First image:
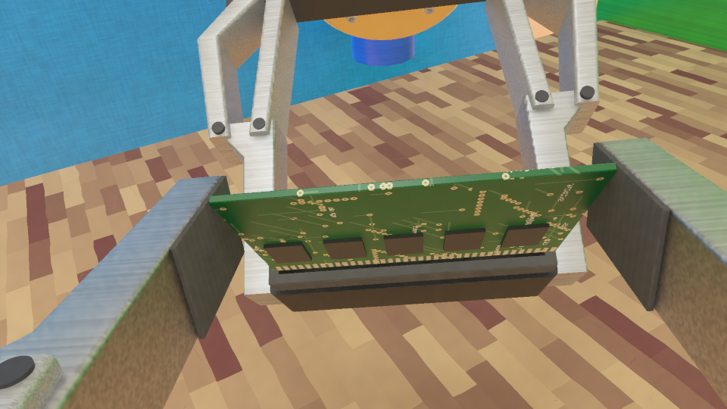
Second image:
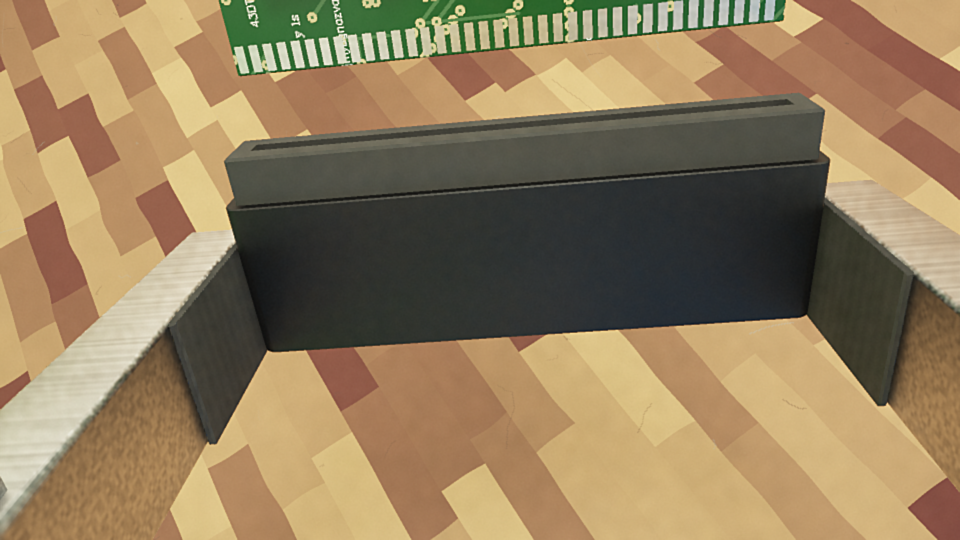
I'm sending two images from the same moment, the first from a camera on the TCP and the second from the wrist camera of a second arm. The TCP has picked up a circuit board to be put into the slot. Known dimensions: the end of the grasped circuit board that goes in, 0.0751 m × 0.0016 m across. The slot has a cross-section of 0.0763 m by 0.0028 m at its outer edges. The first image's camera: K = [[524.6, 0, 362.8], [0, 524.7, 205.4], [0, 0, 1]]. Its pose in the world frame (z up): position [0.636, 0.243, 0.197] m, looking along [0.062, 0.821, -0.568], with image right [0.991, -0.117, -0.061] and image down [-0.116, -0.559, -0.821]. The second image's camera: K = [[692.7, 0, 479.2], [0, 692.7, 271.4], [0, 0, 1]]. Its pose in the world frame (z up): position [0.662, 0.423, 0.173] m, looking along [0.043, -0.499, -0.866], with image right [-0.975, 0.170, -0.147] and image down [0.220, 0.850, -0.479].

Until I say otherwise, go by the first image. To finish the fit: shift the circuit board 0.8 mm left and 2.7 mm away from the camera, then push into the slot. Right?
Yes. It's already straight, so go ahead.
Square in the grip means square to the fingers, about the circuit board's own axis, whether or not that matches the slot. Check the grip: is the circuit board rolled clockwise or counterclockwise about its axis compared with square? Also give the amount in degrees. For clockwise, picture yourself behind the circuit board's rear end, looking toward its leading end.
0°
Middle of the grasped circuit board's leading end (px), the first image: x=411, y=258
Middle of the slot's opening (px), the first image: x=408, y=260
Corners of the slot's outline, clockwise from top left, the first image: x=280, y=264, x=541, y=245, x=543, y=255, x=280, y=274
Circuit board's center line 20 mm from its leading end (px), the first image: x=409, y=233
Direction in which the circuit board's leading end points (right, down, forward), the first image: [0.10, 0.38, 0.92]
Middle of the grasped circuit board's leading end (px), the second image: x=503, y=48
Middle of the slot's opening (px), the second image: x=515, y=125
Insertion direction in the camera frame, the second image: [0.09, 0.88, 0.47]
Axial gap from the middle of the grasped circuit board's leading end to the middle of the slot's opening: 10.1 mm
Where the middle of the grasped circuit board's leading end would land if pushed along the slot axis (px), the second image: x=509, y=120
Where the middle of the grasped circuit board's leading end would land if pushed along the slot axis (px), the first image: x=412, y=268
